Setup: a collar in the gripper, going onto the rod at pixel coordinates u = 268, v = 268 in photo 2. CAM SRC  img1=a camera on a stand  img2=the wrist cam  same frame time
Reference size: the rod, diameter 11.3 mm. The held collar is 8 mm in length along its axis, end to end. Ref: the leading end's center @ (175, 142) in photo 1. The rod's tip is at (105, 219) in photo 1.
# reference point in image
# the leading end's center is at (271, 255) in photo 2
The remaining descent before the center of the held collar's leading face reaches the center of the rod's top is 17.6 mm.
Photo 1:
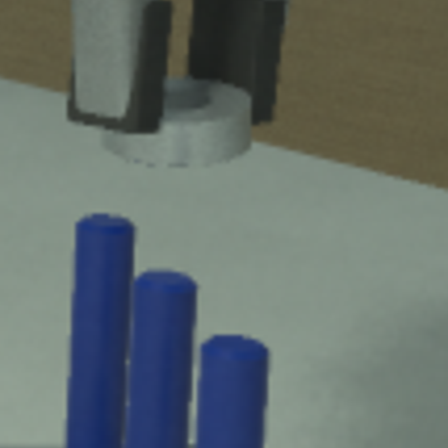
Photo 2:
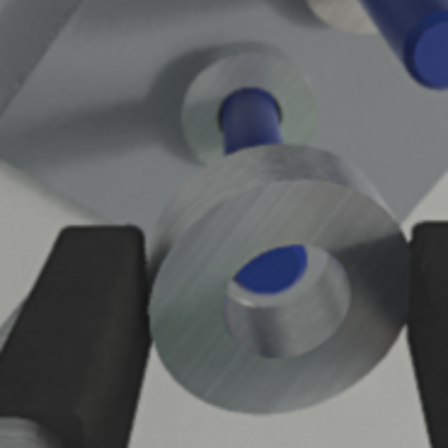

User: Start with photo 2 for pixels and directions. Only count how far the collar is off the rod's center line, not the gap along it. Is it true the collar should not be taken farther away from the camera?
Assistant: No

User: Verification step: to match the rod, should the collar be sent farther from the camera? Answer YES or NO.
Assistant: YES

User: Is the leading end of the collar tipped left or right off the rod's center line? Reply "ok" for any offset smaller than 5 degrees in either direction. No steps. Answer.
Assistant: Left

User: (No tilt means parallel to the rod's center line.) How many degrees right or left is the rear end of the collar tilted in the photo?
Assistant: 7° right.

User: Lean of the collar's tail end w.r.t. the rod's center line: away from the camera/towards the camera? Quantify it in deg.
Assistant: 0 degrees
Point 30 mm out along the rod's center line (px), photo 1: (113, 65)
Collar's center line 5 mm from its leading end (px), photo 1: (175, 117)
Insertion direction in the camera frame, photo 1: [-0.02, 0.99, 0.16]
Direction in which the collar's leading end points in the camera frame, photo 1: [0.06, 0.97, 0.24]
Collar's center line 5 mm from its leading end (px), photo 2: (280, 282)
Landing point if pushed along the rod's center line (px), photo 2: (260, 177)
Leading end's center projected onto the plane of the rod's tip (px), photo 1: (170, 234)

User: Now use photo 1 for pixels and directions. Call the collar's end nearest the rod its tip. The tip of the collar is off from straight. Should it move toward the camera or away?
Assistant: toward

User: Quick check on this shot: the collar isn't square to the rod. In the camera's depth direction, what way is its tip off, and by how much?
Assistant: Away from the camera, 6°
